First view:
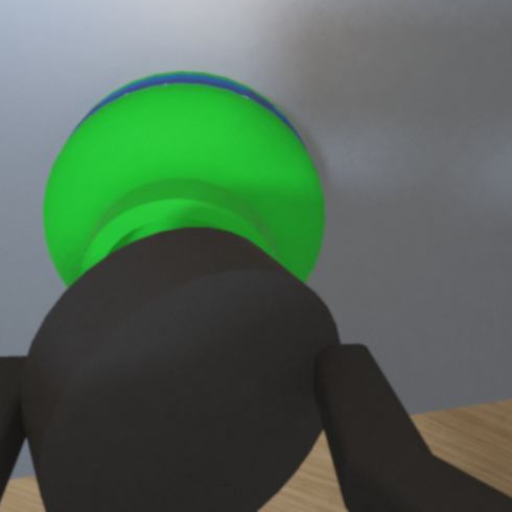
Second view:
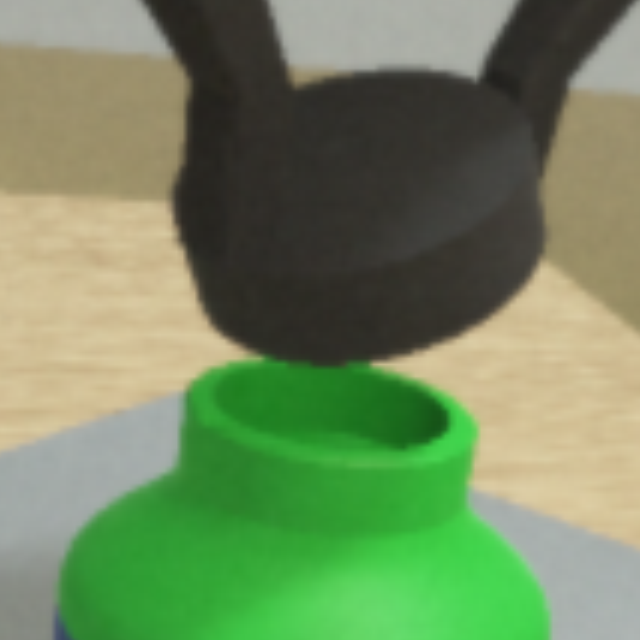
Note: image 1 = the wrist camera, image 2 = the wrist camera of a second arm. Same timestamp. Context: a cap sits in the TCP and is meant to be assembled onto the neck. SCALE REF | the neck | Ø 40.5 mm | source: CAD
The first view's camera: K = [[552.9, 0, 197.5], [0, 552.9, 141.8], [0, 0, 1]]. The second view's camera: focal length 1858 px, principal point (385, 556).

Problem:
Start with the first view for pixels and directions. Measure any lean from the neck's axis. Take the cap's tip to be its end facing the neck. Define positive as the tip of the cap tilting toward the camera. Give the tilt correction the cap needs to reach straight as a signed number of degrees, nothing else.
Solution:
3.7

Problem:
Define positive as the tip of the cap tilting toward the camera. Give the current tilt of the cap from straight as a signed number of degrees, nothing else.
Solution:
-3.7

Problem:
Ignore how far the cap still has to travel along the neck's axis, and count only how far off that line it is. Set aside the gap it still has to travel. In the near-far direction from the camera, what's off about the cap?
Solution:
It's too near the camera.

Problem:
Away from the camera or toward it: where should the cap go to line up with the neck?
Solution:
Away from it

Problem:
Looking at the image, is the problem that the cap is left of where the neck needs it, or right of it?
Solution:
It's left of it.

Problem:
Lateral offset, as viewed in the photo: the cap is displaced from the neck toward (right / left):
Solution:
Left

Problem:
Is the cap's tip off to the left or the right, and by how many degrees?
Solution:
The left, 26.3°

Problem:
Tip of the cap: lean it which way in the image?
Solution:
Right

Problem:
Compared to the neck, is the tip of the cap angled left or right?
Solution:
Left.
